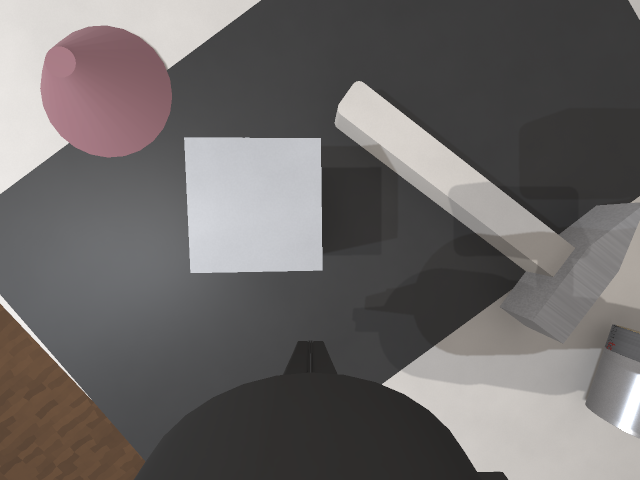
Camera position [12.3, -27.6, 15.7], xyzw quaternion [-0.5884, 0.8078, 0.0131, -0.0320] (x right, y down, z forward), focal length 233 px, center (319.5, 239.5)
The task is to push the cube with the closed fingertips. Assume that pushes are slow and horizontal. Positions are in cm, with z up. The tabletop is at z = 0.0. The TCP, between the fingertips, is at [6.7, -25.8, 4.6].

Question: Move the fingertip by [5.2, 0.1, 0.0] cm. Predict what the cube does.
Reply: It slides along with almost no turn.

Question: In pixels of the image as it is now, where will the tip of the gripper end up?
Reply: [274, 247]

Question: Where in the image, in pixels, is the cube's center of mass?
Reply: [267, 210]

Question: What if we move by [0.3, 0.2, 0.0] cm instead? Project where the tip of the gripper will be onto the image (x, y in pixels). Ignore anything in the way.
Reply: [303, 343]

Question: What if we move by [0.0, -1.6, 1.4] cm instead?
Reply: [346, 352]
